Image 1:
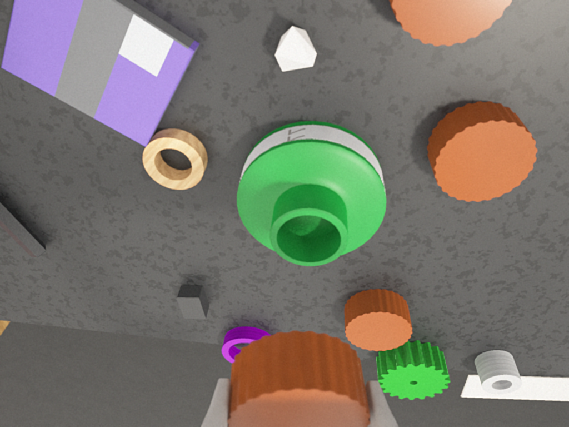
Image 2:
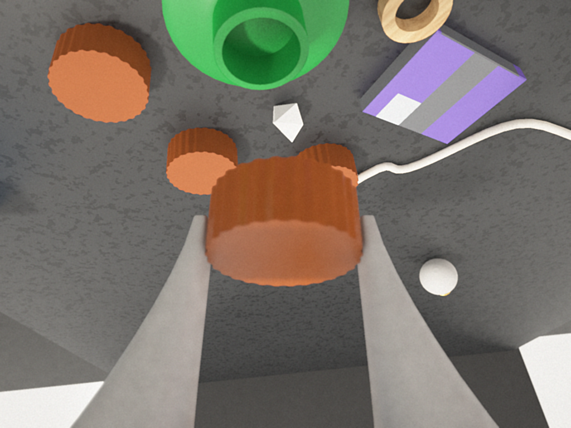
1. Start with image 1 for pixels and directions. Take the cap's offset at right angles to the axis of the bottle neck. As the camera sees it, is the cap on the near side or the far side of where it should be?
the near side

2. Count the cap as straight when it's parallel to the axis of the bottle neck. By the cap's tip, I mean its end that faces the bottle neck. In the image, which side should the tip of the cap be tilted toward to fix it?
Right

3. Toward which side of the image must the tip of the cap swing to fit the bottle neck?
Right

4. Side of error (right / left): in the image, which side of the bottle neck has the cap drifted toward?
Left

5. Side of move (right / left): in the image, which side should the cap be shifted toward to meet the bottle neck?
Right

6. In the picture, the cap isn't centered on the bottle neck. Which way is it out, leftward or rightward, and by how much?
Leftward, 1.8 mm
